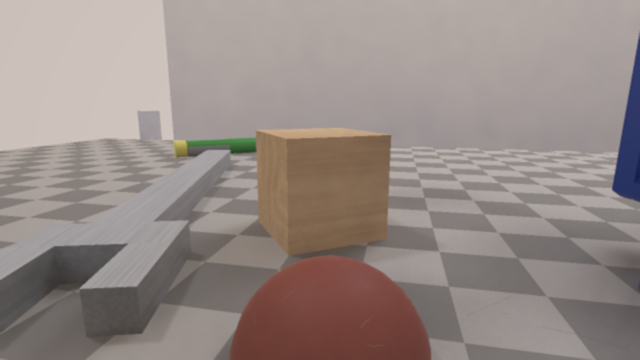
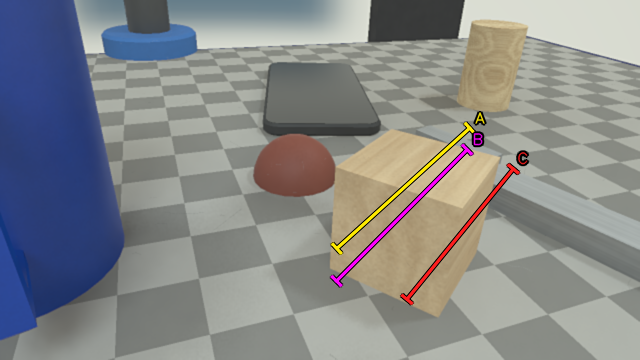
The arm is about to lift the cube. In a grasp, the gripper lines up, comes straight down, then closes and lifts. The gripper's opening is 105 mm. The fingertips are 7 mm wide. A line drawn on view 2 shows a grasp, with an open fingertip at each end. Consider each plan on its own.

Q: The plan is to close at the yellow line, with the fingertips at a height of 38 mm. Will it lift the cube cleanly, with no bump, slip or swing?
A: Yes

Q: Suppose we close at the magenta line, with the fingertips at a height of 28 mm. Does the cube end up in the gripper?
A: Yes.

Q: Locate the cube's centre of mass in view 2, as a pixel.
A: (412, 214)
